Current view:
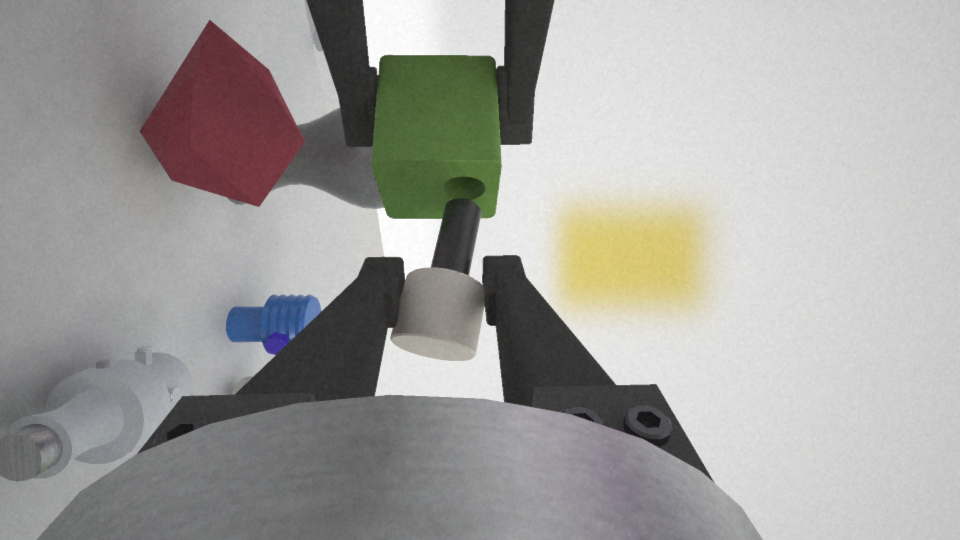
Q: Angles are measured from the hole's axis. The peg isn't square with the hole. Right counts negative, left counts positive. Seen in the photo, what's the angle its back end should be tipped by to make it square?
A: -12°
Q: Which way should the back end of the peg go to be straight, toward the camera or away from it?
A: Away from the camera, by 2°.
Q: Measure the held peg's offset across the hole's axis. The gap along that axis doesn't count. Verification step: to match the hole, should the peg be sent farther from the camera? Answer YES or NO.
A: NO
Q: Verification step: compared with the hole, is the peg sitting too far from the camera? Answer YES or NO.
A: YES
